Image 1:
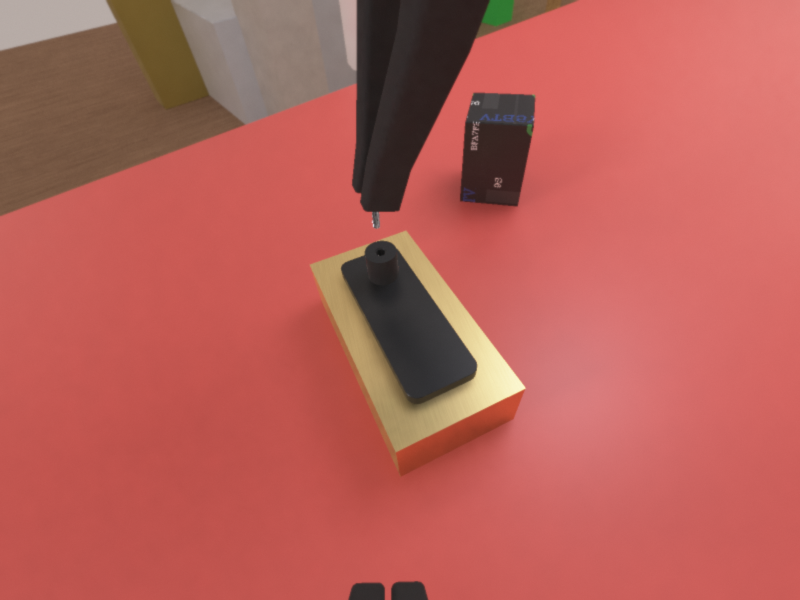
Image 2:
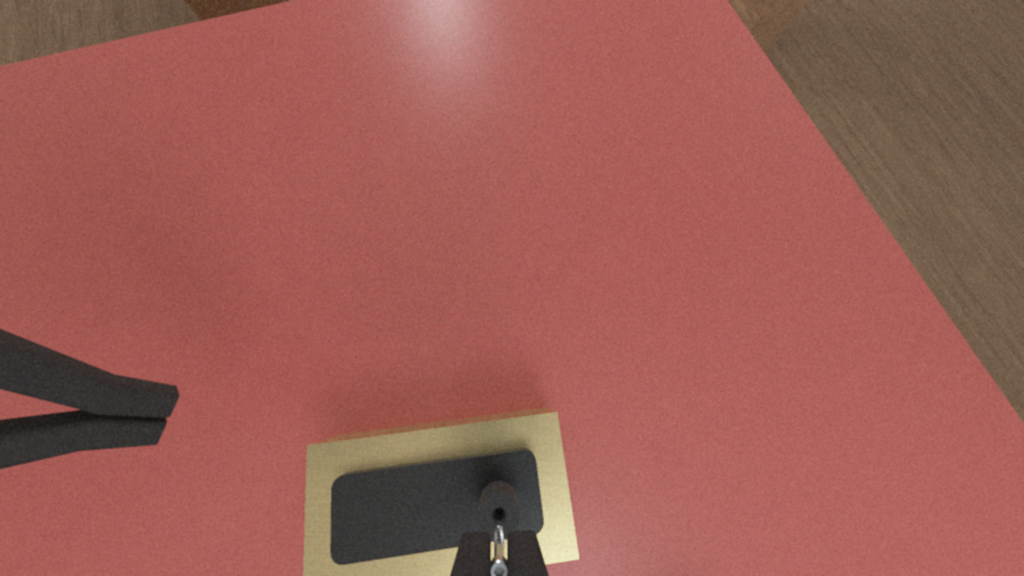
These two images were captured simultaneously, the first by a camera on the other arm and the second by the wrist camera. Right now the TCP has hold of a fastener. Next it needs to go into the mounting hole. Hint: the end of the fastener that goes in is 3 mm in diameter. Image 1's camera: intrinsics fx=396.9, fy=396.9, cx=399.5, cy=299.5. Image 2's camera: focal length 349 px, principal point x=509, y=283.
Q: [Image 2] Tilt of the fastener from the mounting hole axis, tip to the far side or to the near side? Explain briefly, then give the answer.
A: Tip at x=499, y=530
20 mm back along its center line: x=499, y=567
If it were straight, that would be at x=499, y=563
The difference has a component of 4.0 px to the far side
At about 4.64 px/mm, that's 4.0 / 4.64 = 0.9 mm
Its tail end leans asin(0.9 / 20) = 3° that way, so its tip points to the near side
Final answer: near side

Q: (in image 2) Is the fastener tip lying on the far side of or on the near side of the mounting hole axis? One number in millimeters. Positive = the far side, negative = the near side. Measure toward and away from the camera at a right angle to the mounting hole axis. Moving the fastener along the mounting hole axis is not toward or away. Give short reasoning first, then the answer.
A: Image 2: tip at x=499, y=530, mounting hole at x=499, y=515
Image 1: tip at x=376, y=226, mounting hole at x=380, y=251
Let g be the gap along the axis, d the offset away from image 2's camera, and s the offset to the right in image 2
s ≈ 0.0 mm
In image 2 it looks 4.0 mm out along the axis: 0.31 g + 0.95 d = 4.0
In image 1 it looks 10.3 mm out along the axis: 0.74 g + 0.15 d + 0.66 s = 10.3
Solving: g = 14.0 mm, d = -0.4 mm
Final answer: -0.4
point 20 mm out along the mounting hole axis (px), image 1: x=375, y=214
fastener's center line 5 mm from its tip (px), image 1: x=375, y=216
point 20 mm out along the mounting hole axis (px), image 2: x=499, y=540
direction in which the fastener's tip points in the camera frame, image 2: [-0.03, 0.23, 0.97]
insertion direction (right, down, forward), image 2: [-0.03, 0.27, 0.96]
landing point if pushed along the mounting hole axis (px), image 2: x=499, y=514
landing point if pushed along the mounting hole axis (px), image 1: x=379, y=251

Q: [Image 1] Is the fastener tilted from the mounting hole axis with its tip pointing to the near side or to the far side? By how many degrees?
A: 0°

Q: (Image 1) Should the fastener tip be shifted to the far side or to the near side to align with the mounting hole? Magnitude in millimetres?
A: far side, 0.1 mm
